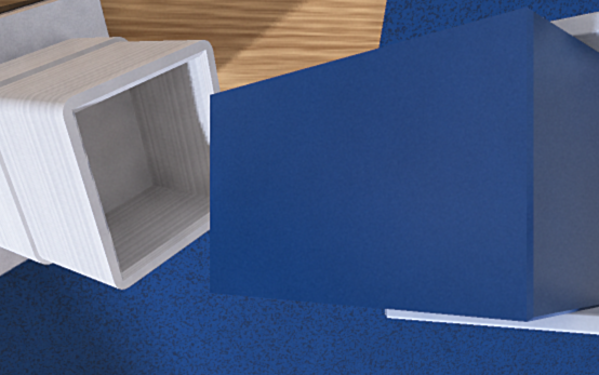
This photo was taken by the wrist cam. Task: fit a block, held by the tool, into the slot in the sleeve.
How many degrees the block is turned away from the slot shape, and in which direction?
28° clockwise
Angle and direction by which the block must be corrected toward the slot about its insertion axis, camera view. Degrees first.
28° counterclockwise
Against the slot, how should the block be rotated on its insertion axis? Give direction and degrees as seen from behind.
Anticlockwise 28°
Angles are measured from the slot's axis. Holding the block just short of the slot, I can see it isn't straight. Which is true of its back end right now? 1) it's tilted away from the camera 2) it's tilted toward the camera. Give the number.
2
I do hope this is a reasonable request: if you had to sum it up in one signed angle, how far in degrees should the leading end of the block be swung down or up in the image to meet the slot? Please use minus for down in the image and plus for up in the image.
+11°
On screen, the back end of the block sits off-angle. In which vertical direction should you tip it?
Down
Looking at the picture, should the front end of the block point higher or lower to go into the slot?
higher
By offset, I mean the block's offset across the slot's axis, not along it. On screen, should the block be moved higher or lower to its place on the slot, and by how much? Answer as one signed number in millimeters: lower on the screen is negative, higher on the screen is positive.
+5.0 mm
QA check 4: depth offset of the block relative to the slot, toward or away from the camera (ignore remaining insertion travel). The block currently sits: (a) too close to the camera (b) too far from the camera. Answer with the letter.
a
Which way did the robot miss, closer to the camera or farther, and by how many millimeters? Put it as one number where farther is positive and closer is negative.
-7.9 mm
